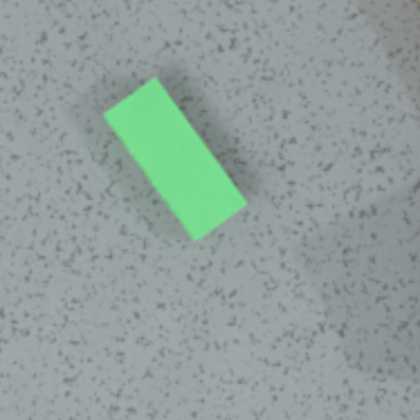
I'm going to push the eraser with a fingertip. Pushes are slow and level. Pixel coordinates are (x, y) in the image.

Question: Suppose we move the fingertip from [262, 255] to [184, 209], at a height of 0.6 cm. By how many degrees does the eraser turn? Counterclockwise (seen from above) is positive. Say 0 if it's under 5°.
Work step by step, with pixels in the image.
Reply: In the image, it goes mostly left.
The center of mass is at [174, 159].
The push's line passes below the center of mass.
Pushing left, below the center of mass, turns it clockwise.
Answer: -25
